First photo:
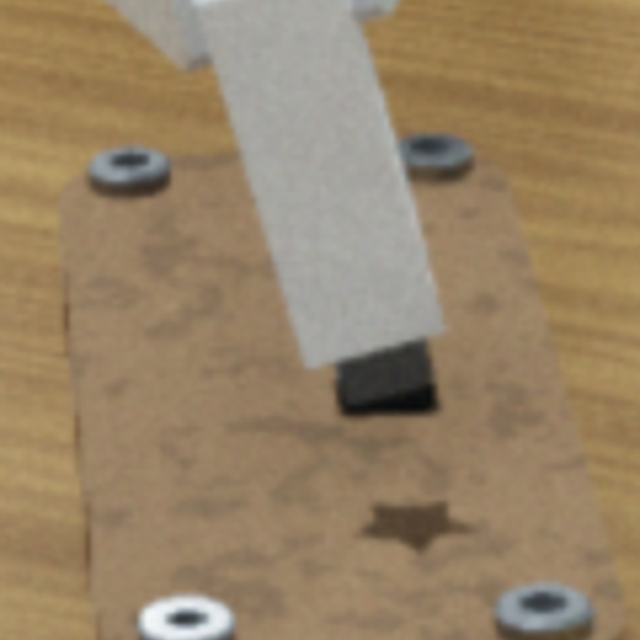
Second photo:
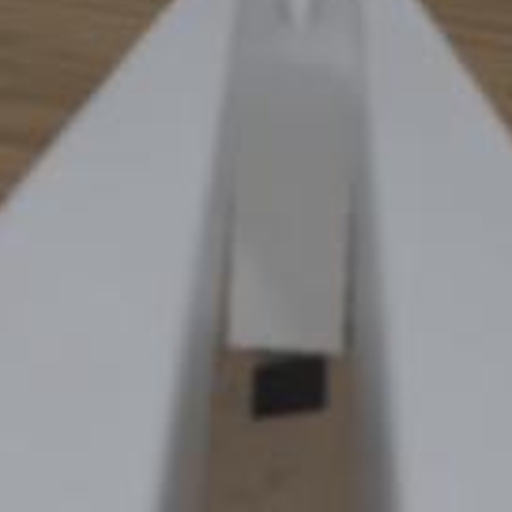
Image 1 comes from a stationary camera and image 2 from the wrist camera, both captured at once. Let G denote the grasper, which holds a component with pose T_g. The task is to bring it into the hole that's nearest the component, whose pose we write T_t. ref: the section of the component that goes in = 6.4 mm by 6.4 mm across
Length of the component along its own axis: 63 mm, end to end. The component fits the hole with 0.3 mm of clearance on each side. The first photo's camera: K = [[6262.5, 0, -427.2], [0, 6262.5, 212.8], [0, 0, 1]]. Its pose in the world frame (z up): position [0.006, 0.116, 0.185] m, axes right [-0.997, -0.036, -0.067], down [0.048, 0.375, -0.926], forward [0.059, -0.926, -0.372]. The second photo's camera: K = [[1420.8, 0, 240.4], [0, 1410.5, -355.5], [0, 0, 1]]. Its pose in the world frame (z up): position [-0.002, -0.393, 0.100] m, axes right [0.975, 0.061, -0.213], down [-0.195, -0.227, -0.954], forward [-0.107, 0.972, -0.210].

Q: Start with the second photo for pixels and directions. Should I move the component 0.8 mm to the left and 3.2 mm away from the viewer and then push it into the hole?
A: No. That move goes the wrong way. Swing the component's back end 14 degrees to the left and 3 degrees away from the viewer, pivoting on its bottom. Shift the component 0.8 mm to the left and 3.2 mm toward the viewer. Then push it straight in.
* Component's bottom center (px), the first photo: (387, 376)
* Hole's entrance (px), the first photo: (386, 395)
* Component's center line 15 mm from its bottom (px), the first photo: (330, 182)
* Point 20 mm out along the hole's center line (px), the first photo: (381, 127)
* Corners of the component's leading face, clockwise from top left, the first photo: (338, 371), (429, 346), (437, 382), (345, 407)
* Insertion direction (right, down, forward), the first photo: [0.07, 0.93, 0.37]
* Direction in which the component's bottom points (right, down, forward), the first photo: [0.31, 0.89, 0.34]
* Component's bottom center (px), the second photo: (285, 333)
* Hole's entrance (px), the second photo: (289, 386)
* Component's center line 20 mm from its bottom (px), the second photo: (293, 141)
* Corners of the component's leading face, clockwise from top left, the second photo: (252, 306), (321, 311), (320, 361), (248, 356)
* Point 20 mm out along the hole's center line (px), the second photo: (242, 193)
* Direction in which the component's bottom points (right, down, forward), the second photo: [-0.03, 0.97, 0.24]
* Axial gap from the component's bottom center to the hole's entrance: 2.9 mm
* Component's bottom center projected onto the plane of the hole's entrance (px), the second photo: (292, 359)
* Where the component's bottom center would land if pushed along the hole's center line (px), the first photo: (388, 415)
